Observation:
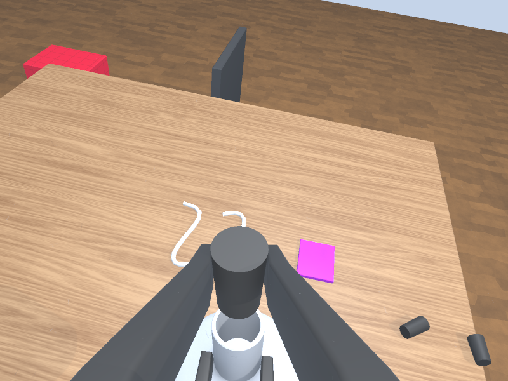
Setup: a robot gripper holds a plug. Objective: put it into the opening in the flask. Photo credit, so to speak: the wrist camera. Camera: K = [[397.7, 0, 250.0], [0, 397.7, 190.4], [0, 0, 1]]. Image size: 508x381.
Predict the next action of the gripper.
It's lined up and straight, so guide it straight in.
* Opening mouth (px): (238, 324)
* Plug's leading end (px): (238, 299)
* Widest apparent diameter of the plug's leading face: 43 px
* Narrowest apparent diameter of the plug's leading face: 38 px
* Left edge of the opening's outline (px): (215, 324)
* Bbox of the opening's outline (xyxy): [215, 304, 260, 346]
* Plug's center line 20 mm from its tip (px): (239, 271)
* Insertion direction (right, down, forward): [-0.03, 0.73, 0.69]
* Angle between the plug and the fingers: 55°
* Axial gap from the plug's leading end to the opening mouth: 22 mm
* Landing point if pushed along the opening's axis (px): (238, 324)
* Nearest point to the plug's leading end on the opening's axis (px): (238, 298)
